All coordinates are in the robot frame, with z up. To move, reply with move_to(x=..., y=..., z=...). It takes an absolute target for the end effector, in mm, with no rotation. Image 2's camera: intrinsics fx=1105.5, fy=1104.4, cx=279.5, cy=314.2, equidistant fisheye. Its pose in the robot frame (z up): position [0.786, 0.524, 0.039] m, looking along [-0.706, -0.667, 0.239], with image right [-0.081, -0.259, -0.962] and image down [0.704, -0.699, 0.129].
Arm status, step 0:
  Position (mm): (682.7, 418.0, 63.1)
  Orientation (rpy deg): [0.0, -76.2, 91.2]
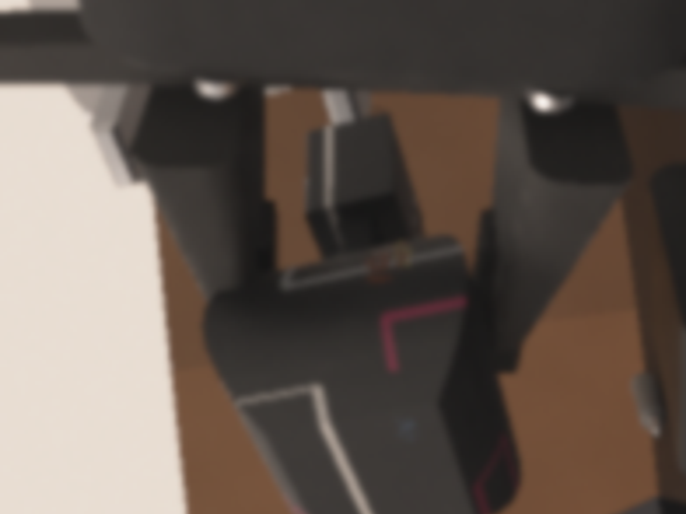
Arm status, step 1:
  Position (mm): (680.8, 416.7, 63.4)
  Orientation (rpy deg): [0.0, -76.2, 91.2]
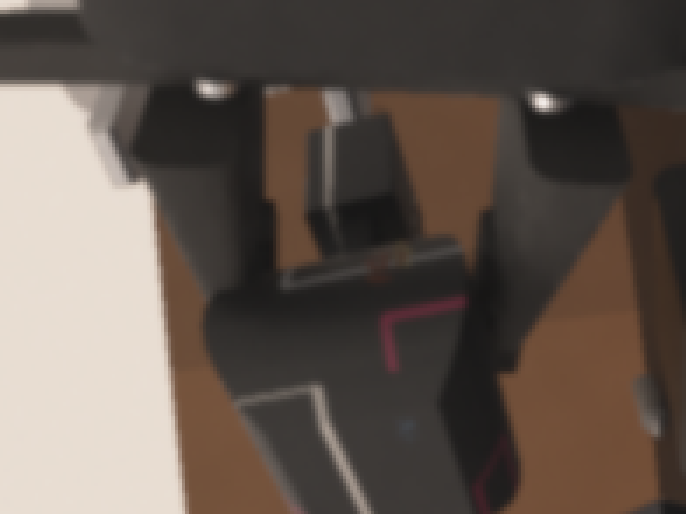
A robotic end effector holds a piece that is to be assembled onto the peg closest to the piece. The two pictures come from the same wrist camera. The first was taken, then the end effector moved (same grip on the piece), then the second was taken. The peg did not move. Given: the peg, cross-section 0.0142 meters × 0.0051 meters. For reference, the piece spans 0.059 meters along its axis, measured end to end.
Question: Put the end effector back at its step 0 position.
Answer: move_to(x=682.7, y=418.0, z=63.1)
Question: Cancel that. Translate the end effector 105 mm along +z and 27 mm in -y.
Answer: move_to(x=680.8, y=389.7, z=168.4)
